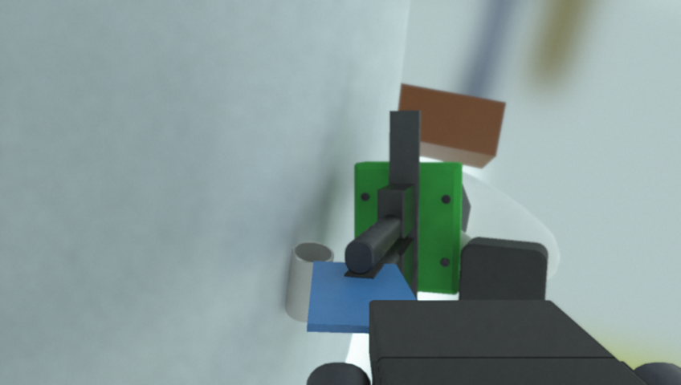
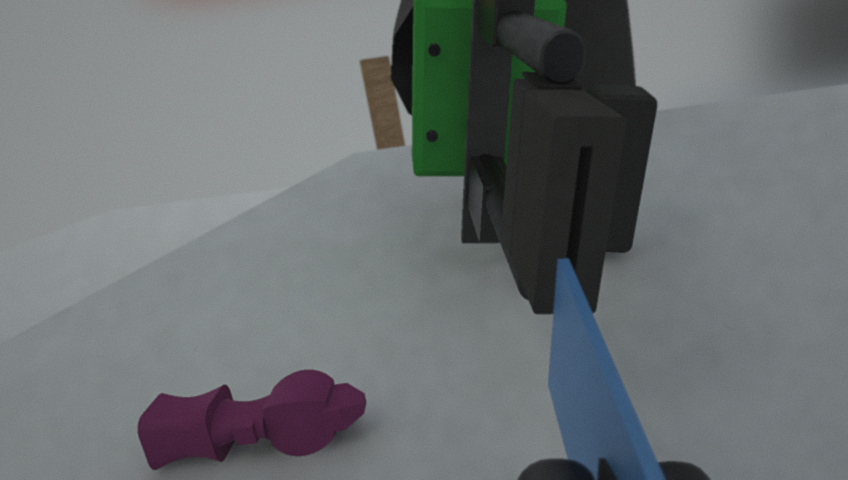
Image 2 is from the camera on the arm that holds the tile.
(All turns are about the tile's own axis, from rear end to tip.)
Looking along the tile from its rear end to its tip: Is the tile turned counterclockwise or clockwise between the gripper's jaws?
counterclockwise

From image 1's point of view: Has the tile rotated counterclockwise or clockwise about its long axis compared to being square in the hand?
clockwise

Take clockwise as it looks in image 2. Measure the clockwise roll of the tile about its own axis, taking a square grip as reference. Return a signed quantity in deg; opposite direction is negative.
-3

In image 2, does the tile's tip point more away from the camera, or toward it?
away
